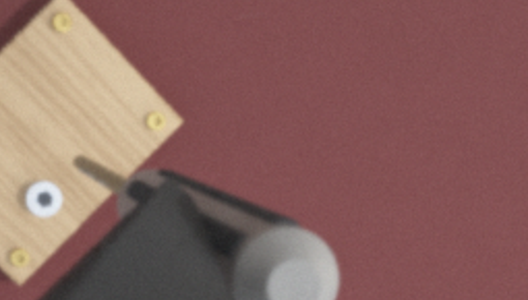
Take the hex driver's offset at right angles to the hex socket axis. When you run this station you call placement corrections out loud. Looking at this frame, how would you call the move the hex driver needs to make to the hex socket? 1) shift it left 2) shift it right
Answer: 1

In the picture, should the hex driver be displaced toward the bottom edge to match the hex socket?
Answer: Yes

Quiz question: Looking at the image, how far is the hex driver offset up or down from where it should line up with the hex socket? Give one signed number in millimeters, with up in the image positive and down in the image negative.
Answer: +12 mm

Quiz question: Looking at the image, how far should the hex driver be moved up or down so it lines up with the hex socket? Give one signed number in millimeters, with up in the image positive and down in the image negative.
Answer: -12 mm
